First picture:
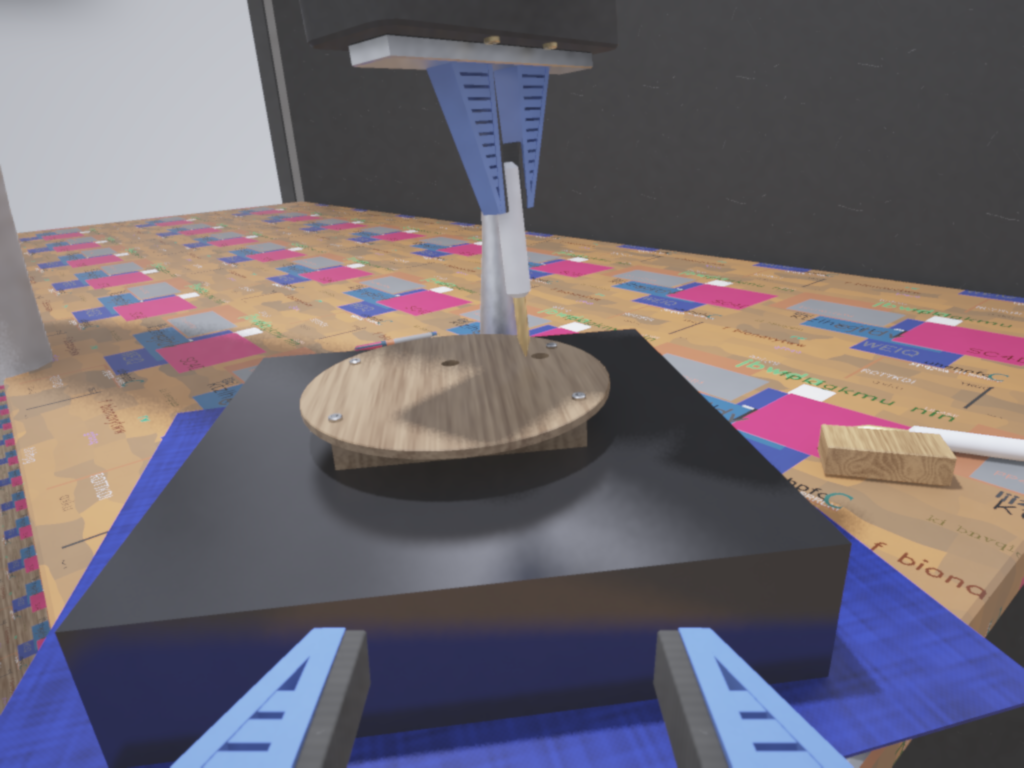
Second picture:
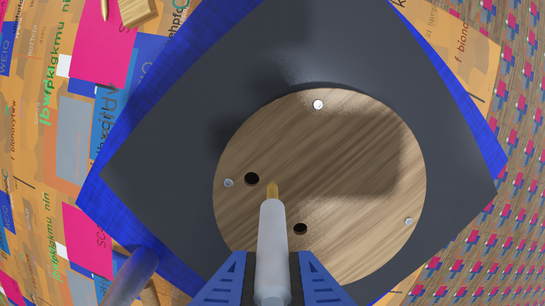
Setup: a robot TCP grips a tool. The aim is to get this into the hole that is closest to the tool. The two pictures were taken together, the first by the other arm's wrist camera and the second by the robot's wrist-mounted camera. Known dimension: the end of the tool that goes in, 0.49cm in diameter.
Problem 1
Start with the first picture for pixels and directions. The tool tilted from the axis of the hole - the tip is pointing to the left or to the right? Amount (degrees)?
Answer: Right, 4°

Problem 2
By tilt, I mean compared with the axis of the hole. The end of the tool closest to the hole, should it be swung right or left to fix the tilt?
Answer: It should be swung left.

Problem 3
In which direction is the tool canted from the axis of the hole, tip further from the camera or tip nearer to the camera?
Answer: Nearer

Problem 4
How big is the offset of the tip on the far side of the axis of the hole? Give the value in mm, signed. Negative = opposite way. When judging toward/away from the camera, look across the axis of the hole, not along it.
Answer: -8.5

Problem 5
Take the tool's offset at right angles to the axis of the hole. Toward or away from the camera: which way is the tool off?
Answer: Toward the camera

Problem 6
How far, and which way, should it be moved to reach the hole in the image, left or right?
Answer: 5.8 mm right

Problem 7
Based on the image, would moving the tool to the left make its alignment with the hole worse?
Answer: Yes
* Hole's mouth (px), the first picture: (540, 355)
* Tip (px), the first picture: (525, 356)
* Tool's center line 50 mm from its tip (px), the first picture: (511, 230)
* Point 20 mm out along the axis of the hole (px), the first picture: (538, 309)
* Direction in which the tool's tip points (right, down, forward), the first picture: [0.11, 0.93, 0.34]
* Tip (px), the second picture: (272, 181)
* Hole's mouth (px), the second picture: (251, 179)
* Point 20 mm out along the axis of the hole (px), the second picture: (247, 194)
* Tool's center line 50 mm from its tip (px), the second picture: (272, 245)
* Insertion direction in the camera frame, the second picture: [0.01, -0.23, 0.97]
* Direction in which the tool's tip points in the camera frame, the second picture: [0.00, -0.30, 0.95]
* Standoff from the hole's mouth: 3.1 mm
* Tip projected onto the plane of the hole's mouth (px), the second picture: (272, 179)
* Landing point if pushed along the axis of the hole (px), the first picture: (526, 363)
